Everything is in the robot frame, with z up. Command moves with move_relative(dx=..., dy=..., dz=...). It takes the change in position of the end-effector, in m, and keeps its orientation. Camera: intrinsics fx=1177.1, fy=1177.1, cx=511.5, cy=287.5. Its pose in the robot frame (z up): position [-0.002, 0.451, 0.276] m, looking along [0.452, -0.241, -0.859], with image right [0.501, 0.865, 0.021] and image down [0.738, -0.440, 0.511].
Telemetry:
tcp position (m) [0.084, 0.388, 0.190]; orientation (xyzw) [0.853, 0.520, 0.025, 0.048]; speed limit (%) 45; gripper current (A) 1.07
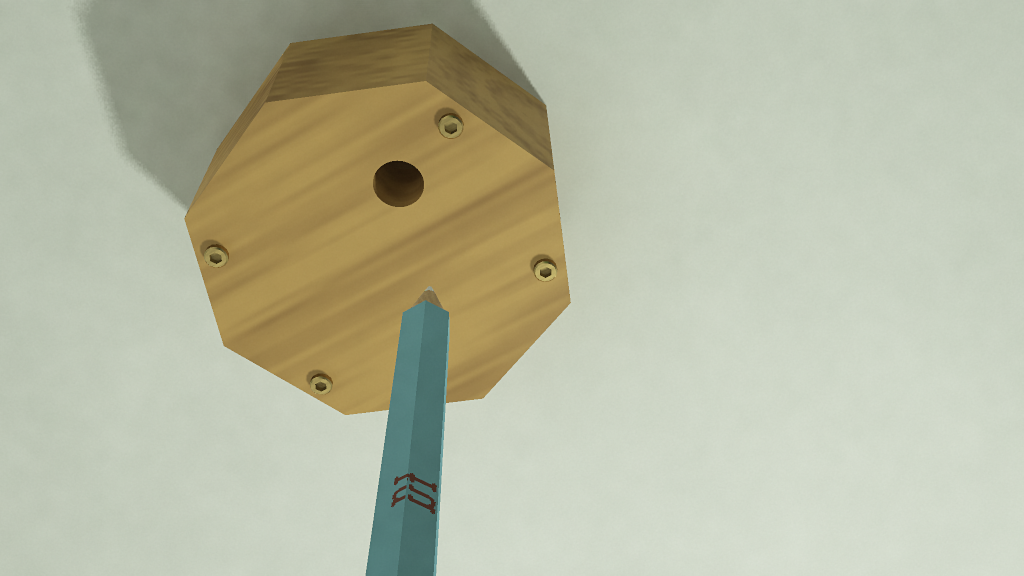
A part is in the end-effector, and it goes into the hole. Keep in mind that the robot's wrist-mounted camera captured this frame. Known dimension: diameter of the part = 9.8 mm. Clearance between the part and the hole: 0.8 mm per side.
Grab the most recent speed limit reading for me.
45%
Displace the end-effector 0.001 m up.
move_relative(dx=0.000, dy=0.000, dz=0.001)
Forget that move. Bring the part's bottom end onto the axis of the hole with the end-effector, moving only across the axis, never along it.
move_relative(dx=-0.008, dy=-0.005, dz=0.000)
